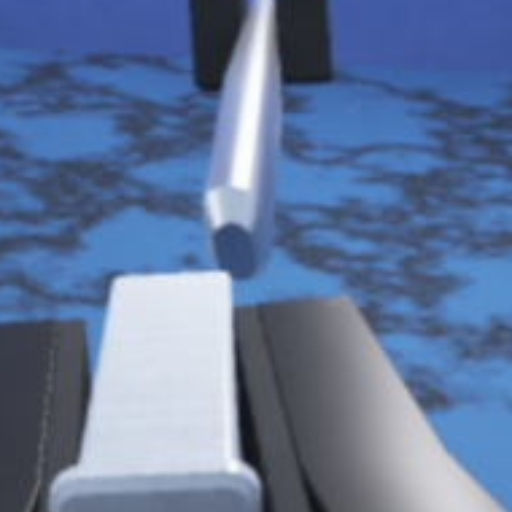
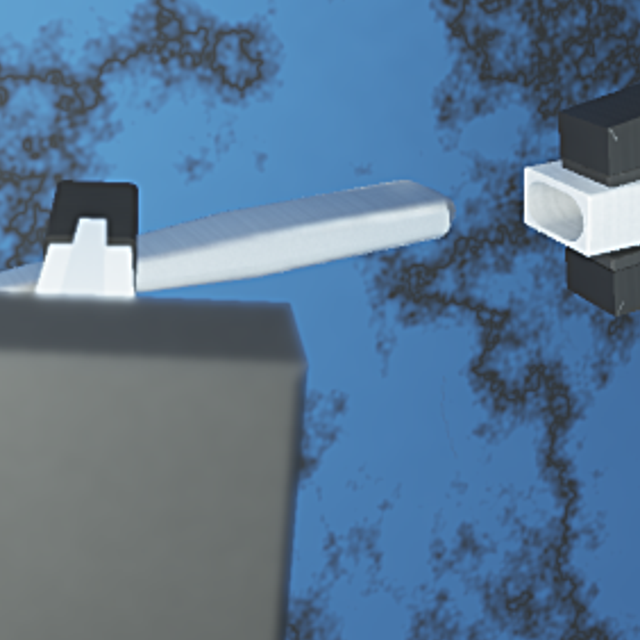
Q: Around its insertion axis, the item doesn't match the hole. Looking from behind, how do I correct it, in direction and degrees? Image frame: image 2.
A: Counter-clockwise by 6°

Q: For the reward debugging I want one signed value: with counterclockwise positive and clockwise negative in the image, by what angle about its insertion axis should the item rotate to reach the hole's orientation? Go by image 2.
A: 6°

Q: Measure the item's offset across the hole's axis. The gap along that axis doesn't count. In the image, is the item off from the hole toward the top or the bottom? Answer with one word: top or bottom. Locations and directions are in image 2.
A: top

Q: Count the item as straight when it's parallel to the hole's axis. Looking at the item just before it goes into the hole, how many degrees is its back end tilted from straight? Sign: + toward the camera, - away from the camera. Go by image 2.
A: +12°

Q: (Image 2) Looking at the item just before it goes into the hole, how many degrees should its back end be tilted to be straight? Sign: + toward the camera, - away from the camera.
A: -12°

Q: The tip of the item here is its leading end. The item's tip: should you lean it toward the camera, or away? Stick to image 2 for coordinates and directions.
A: toward

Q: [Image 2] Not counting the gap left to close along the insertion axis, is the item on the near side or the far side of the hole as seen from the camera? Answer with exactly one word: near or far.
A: near

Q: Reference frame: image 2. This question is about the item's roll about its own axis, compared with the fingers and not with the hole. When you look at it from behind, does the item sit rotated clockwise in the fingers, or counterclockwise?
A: clockwise
